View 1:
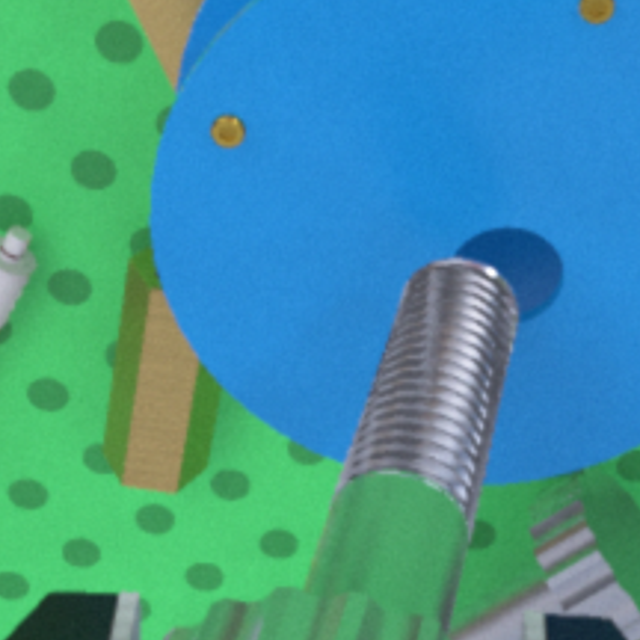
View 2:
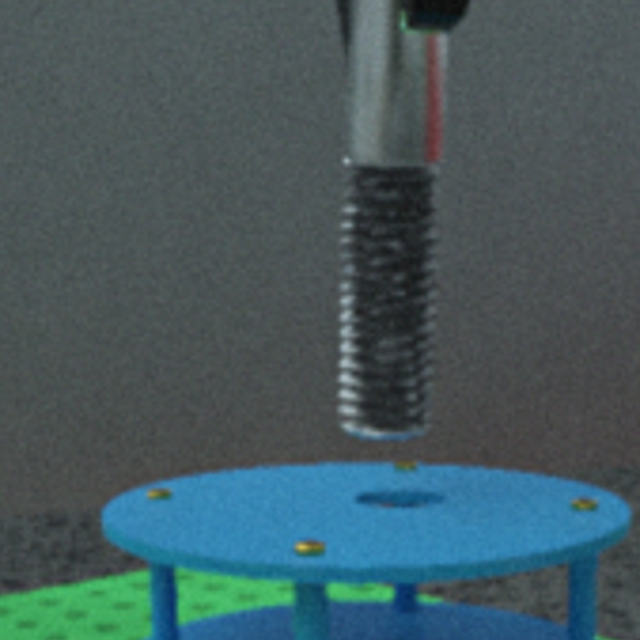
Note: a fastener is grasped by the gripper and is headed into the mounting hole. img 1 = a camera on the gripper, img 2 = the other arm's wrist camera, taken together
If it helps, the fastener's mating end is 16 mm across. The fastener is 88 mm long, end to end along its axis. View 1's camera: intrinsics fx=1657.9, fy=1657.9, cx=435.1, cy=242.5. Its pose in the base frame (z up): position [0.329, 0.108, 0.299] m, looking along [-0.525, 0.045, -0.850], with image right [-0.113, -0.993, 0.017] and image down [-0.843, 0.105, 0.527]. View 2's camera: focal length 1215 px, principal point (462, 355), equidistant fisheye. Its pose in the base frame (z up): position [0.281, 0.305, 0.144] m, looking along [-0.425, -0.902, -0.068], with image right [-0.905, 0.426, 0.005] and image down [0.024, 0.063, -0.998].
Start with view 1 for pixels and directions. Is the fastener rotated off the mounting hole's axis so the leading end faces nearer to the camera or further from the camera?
Further

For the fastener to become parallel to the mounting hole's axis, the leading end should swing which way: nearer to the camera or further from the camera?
Nearer

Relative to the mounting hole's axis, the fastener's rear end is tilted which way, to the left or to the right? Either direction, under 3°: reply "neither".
Left

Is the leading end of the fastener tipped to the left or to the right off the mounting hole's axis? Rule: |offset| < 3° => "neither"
Right

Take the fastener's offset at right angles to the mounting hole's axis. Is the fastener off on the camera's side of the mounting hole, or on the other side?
the camera's side
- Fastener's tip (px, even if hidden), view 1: (461, 306)
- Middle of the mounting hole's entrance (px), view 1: (505, 277)
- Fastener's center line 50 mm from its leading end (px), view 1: (389, 558)
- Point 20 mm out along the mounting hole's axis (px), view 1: (514, 360)
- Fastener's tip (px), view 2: (384, 426)
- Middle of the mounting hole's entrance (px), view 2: (399, 498)
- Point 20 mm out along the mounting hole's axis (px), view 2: (399, 385)
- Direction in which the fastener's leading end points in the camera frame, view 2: [-0.04, 0.97, 0.24]
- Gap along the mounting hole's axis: 13.8 mm
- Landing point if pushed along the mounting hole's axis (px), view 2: (385, 506)
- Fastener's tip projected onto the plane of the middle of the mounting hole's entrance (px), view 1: (458, 250)
